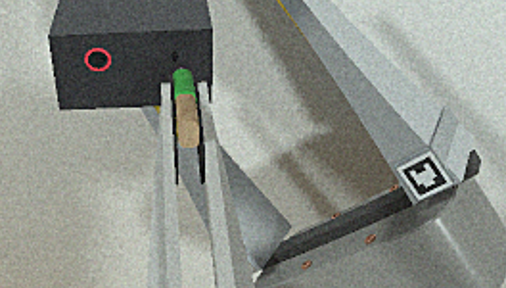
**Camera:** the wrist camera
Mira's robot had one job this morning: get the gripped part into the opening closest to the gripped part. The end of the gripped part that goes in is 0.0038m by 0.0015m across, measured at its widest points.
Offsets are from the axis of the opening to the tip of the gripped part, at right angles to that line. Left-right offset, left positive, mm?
-2 mm
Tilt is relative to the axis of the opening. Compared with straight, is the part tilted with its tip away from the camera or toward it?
It's tilted with its tip away from the camera.
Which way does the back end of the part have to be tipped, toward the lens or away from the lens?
Away from the lens
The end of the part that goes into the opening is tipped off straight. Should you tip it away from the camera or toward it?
toward
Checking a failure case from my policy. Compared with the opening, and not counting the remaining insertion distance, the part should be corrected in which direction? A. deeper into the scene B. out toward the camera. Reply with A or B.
B
